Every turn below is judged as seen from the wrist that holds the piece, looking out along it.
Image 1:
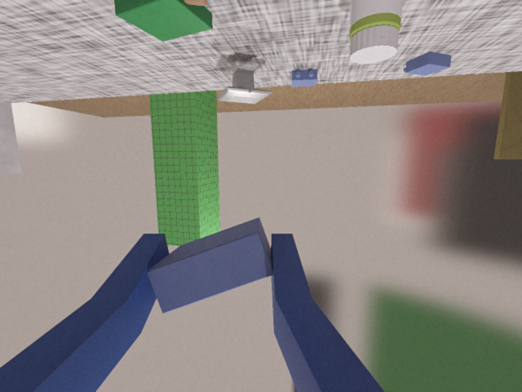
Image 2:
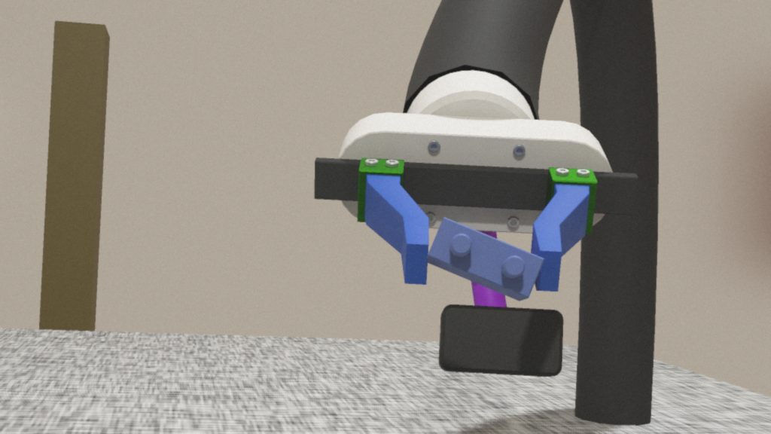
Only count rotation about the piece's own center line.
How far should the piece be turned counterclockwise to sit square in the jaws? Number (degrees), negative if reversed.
-20
